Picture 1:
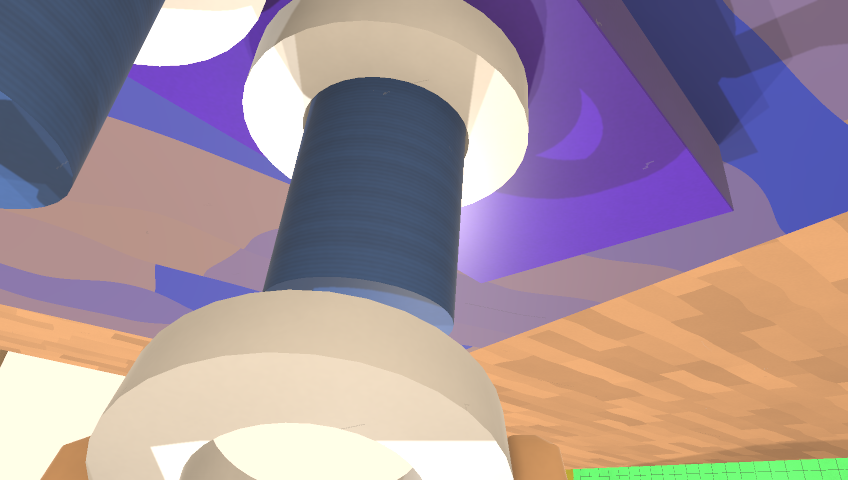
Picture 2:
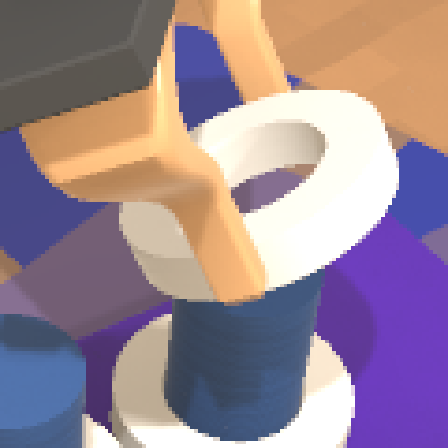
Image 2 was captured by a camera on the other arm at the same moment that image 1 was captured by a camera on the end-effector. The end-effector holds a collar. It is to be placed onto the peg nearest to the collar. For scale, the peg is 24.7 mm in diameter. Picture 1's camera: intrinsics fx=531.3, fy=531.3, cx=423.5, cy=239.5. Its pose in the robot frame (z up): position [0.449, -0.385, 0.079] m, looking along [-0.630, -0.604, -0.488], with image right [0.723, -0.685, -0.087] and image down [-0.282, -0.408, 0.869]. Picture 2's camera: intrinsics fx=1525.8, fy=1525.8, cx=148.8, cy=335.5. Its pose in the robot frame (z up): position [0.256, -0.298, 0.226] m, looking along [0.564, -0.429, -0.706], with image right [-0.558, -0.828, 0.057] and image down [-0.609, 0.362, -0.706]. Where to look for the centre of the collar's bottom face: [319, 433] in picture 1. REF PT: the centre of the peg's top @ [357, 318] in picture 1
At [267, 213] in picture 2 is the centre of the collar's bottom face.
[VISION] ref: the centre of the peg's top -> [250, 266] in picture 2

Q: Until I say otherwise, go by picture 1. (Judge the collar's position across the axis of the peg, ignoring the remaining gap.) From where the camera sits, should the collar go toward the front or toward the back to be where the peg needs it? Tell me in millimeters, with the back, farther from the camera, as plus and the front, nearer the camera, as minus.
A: -2.0 mm
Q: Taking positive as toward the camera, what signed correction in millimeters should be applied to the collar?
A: +2.0 mm
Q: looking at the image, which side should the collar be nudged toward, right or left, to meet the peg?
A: right
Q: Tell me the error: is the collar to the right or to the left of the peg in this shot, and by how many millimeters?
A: To the left, 2.4 millimeters
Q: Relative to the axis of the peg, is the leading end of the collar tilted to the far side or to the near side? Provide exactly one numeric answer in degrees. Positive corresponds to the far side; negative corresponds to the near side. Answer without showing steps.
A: 28
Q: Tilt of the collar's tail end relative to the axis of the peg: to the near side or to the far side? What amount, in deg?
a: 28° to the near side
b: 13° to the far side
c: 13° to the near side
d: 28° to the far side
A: a
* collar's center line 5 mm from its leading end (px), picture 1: [311, 471]
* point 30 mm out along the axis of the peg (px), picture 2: [270, 121]
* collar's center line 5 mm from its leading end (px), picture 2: [256, 188]
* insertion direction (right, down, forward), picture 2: [-0.06, 0.71, 0.71]
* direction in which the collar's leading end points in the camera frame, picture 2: [0.40, 0.75, 0.53]
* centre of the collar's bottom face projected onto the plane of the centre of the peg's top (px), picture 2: [257, 278]
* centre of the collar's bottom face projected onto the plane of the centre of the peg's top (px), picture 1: [338, 321]
